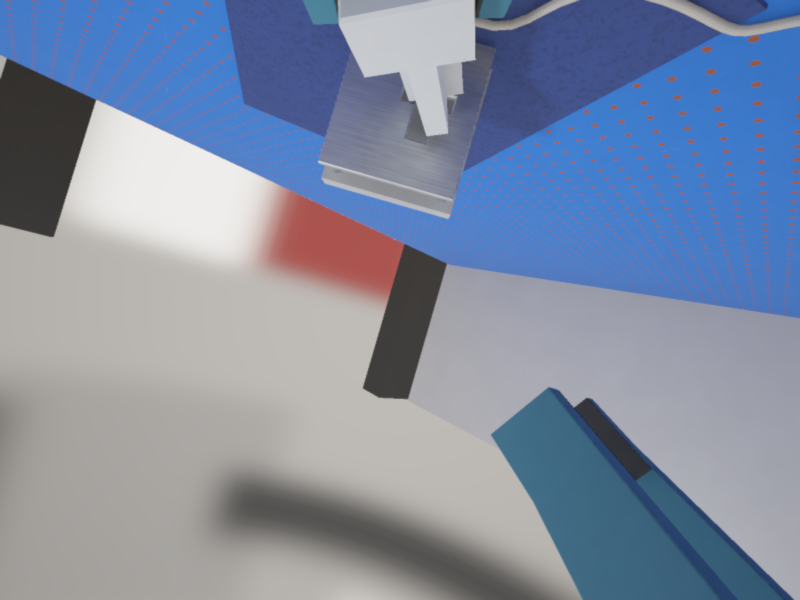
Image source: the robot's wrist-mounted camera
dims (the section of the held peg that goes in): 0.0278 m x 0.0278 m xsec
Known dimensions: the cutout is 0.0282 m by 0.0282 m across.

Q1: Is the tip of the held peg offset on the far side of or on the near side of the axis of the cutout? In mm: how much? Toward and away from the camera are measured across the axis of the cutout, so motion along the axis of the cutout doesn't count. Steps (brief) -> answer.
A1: Leading end at (436, 108), cutout at (423, 115)
Gap along the axis ≈ 10.8 mm
Pushed straight in, it lands at (434, 118)
Its miss has a component of 1.4 px to the near side
Scale that way ≈ 1.82 px/mm
Offset = 1.4 / 1.82 = 0.8 mm
Final answer: 0.8 mm to the near side

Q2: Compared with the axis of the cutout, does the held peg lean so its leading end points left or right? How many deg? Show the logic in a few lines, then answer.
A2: Leading end at (436, 108)
50 mm back along its center line: (422, 42)
If it were straight, that would be at (448, 41)
The difference has a component of 25.1 px left
At about 2.58 px/mm, that's 25.1 / 2.58 = 9.7 mm
Its rear end leans asin(9.7 / 50) = 11° that way, so its leading end points right
Final answer: 11 degrees right

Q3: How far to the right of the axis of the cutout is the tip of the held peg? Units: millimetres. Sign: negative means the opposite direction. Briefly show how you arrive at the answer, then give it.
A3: Leading end at (436, 108), cutout at (423, 115)
Gap along the axis ≈ 10.8 mm
Pushed straight in, it lands at (434, 118)
Its miss has a component of 11.6 px right
Scale that way ≈ 1.84 px/mm
Offset = 11.6 / 1.84 = 6.3 mm
Final answer: 6.3

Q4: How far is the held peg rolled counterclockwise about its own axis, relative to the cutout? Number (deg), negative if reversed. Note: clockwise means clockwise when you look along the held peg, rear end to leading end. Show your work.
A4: Across its leading end, its midline runs from (409, 111) to (463, 104)
Matched to the cutout, that would run from (410, 103) to (462, 112)
So it's rolled about 18° counterclockwise
Final answer: 18
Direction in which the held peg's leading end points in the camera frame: [0.20, 0.02, 0.98]
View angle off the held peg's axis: 28 degrees
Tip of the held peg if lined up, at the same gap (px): (424, 104)
